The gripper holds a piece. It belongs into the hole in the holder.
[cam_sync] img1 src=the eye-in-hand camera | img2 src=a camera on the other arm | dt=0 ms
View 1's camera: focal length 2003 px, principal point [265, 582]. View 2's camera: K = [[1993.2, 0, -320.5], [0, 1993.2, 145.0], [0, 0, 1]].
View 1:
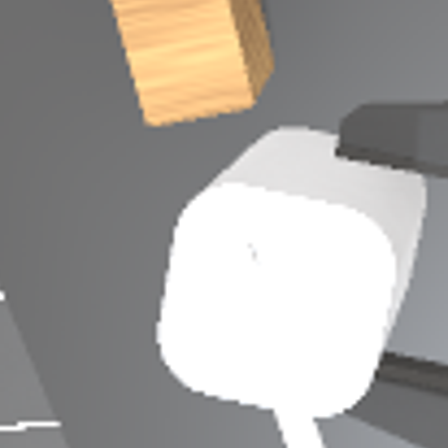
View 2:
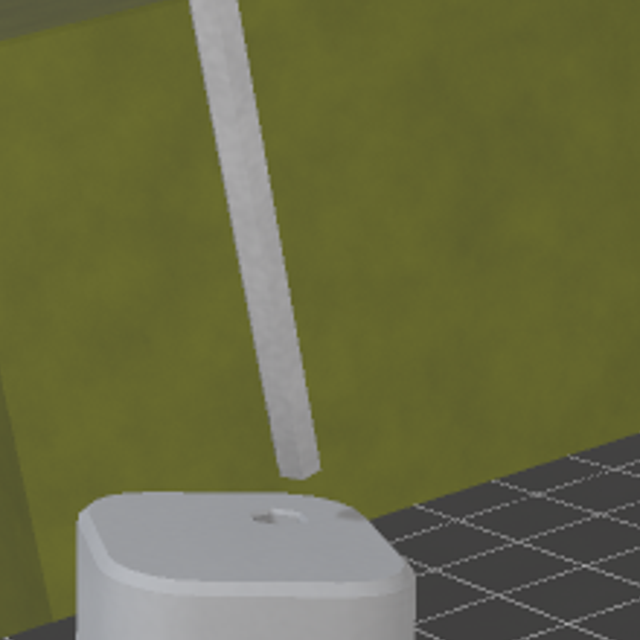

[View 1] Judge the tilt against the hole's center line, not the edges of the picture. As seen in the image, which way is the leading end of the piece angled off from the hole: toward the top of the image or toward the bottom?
top

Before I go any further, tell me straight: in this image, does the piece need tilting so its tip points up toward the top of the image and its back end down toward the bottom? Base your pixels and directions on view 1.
No

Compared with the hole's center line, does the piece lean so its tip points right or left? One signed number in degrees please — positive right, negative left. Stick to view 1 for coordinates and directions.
-19

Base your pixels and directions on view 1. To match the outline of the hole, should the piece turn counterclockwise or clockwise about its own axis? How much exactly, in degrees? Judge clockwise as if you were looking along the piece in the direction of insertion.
Unclear from this view: somewhere between 17° clockwise and 13° counterclockwise. A closer look or another angle would help.

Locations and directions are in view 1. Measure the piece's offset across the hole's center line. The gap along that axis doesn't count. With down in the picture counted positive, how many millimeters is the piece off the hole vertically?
-1 mm

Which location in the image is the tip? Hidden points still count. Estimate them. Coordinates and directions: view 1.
[236, 251]

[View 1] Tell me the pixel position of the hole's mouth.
[239, 258]

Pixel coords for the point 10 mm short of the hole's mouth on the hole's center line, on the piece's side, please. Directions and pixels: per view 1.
[222, 279]

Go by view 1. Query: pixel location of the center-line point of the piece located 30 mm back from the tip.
[297, 426]

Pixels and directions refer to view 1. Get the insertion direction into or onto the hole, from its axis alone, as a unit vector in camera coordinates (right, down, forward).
[0.15, -0.34, 0.93]

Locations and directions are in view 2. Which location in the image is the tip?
[299, 467]

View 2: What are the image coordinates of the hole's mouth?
[278, 516]

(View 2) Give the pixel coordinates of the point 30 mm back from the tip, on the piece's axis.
[234, 117]

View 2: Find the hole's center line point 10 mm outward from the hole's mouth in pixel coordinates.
[281, 382]

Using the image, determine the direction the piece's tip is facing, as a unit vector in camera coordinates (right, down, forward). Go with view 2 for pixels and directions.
[0.28, 0.84, 0.45]

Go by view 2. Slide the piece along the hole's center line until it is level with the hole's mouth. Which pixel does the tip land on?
[297, 517]

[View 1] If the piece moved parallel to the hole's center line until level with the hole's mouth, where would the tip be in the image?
[242, 244]
